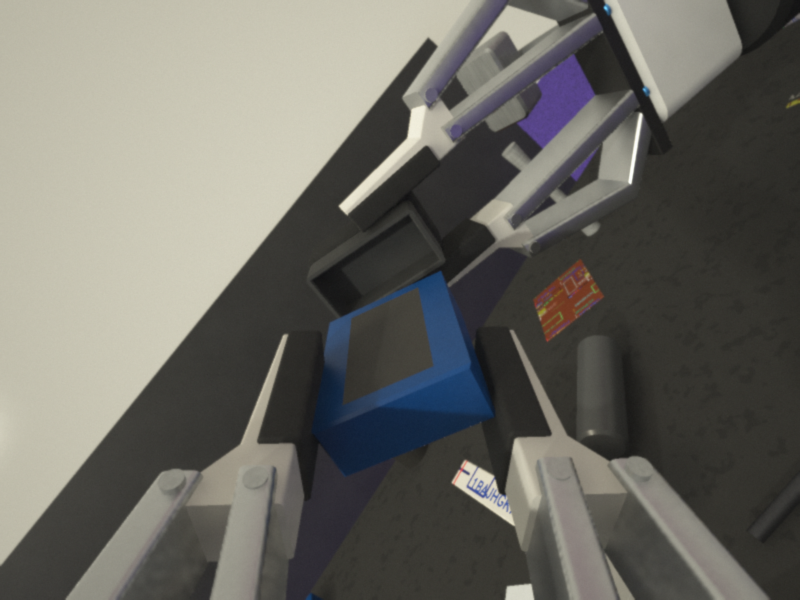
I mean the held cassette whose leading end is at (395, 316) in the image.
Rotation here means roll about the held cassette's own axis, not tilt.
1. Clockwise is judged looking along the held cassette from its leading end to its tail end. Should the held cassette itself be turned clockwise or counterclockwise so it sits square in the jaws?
Counterclockwise
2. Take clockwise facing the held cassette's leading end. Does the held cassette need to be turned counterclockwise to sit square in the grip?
Yes
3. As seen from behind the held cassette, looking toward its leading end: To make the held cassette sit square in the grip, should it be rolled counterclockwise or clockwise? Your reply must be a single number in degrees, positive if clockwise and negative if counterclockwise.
26
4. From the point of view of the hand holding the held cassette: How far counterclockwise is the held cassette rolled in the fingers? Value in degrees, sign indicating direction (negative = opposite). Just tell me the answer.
26
